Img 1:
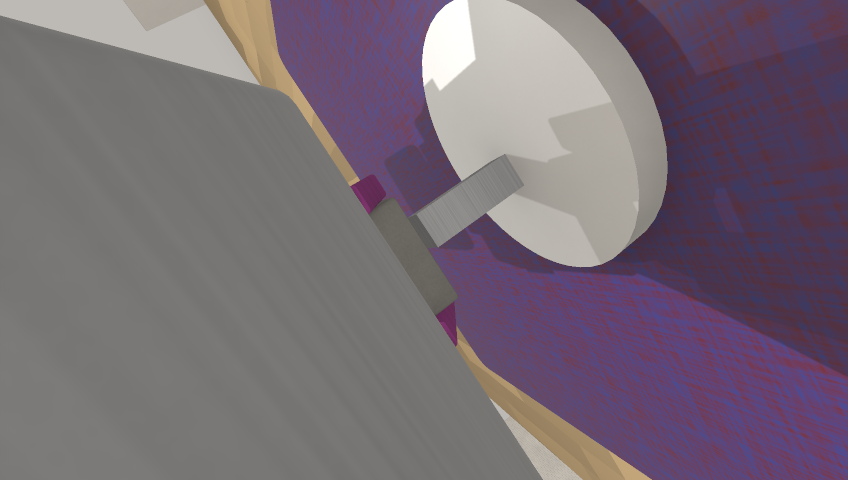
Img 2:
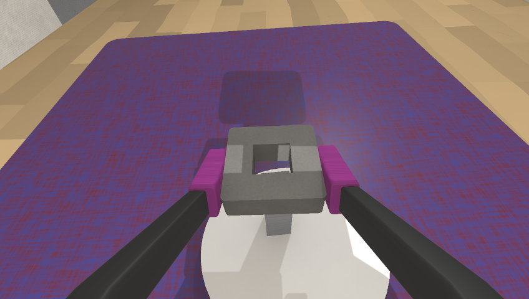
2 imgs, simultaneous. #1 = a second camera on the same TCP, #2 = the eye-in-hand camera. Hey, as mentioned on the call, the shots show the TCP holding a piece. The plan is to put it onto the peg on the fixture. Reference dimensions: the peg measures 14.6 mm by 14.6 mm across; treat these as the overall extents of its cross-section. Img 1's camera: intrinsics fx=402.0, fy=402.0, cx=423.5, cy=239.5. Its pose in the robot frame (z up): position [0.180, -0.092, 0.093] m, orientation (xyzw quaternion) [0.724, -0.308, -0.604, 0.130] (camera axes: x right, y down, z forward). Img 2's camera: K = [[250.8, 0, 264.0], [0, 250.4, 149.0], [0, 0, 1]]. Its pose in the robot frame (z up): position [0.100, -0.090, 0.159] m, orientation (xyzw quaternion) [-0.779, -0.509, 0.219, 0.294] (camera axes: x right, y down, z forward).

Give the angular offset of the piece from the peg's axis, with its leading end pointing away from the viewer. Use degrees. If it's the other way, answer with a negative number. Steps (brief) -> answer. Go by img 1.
If it were straight, the piece would be seen about 78° from end-on
It's seen about 77° from end-on
Its tail end leans 78 - 77 = 1° toward the viewer, so its leading end points away from the viewer
Answer: 1
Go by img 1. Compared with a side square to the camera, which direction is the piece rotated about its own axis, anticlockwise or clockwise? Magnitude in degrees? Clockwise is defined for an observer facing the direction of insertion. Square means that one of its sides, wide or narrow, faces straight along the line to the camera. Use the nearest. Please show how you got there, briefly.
Across its leading end, its midline runs from (380, 200) to (438, 290)
Square to the camera, that would run from (378, 202) to (442, 290)
So it's rolled about 11° clockwise
Answer: Clockwise, 11°
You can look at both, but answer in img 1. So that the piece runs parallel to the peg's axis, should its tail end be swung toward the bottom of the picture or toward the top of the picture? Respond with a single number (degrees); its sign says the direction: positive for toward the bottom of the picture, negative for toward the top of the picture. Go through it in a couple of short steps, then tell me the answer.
Leading end at (410, 246)
10 mm back along its center line: (389, 262)
If it were straight, that would be at (388, 261)
The difference has a component of 0.3 px toward the bottom of the picture
At about 2.67 px/mm, that's 0.3 / 2.67 = 0.1 mm
Its tail end leans asin(0.1 / 10) = 1° that way, so its leading end points toward the top of the picture
Answer: -1
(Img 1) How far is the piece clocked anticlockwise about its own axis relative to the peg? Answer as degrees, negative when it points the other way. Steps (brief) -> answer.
Across its leading end, its midline runs from (380, 200) to (438, 290)
Matched to the peg, that would run from (379, 201) to (440, 290)
So it's rolled about 5° clockwise
Answer: -5
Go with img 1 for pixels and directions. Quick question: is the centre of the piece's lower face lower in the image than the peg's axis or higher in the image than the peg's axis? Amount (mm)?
Lower, 2.0 mm
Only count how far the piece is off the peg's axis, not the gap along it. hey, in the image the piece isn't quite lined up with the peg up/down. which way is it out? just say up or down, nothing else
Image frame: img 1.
down
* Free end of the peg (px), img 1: (422, 232)
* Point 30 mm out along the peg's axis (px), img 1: (357, 277)
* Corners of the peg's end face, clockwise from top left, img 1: (407, 218), (416, 214), (438, 247), (427, 248)
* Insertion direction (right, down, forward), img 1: [0.79, -0.56, 0.24]
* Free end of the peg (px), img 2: (277, 183)
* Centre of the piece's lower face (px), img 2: (272, 174)
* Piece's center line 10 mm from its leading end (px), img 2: (272, 161)
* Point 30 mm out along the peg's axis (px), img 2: (276, 141)
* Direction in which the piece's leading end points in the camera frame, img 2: [0.05, 0.67, 0.74]
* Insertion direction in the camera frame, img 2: [0.04, 0.68, 0.73]
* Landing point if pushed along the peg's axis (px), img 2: (272, 183)
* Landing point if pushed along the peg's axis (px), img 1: (424, 236)
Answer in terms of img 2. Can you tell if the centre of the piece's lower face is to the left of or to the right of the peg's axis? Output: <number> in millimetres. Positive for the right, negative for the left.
-2.1
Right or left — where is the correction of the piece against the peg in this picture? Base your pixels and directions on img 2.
Right
